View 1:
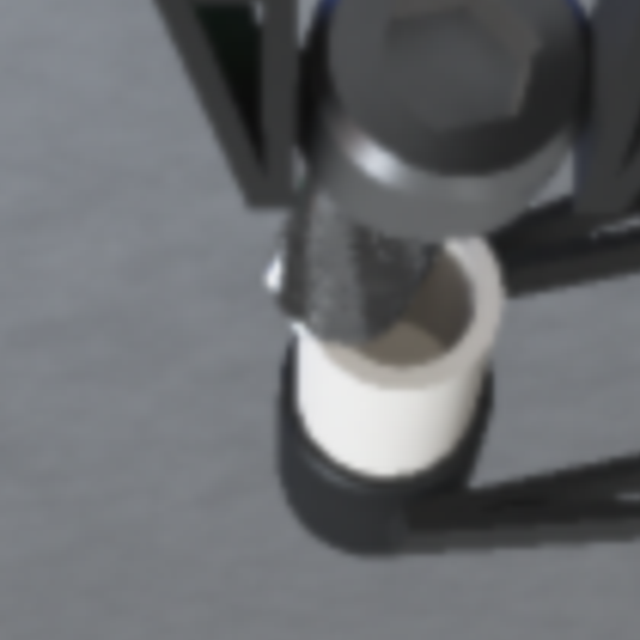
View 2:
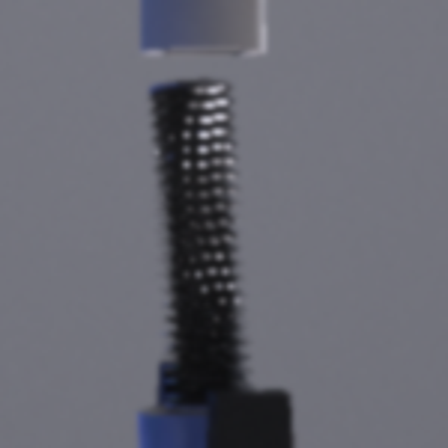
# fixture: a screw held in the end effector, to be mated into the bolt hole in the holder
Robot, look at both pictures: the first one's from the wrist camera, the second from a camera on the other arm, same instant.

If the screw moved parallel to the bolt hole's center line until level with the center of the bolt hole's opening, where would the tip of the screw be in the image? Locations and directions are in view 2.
[190, 54]

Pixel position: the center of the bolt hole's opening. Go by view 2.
[202, 52]

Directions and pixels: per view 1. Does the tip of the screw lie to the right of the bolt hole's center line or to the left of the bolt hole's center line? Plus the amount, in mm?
Left, 4 mm

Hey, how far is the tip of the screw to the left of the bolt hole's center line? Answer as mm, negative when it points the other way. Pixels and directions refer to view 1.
4

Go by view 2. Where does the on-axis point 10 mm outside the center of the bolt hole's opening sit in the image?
[203, 144]

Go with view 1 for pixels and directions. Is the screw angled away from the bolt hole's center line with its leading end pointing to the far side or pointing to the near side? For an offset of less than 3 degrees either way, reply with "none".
none

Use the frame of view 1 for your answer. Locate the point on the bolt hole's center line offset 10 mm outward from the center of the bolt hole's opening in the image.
[409, 250]

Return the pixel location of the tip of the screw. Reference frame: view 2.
[190, 85]

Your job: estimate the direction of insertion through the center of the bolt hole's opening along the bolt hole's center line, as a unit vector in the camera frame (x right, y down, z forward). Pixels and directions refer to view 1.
[0.01, 0.23, 0.97]

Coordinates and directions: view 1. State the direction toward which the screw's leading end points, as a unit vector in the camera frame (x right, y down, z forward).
[-0.11, 0.21, 0.97]

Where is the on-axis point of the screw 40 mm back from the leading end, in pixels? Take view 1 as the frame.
[447, 71]

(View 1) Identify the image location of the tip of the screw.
[339, 277]

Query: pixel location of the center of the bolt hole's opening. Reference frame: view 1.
[401, 294]

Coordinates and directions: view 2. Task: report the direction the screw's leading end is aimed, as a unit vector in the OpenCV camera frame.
[-0.05, -0.96, 0.27]

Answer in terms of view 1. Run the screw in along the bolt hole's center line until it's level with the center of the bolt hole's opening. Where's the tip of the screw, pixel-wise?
[338, 292]

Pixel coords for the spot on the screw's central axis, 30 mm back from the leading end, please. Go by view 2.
[207, 365]

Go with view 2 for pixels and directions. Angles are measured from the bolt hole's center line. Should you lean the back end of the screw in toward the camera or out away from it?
away

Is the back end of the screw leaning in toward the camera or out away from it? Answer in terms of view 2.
toward

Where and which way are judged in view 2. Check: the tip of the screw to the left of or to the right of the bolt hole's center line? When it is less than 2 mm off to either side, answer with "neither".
neither

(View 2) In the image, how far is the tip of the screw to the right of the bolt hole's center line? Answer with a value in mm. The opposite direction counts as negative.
-1
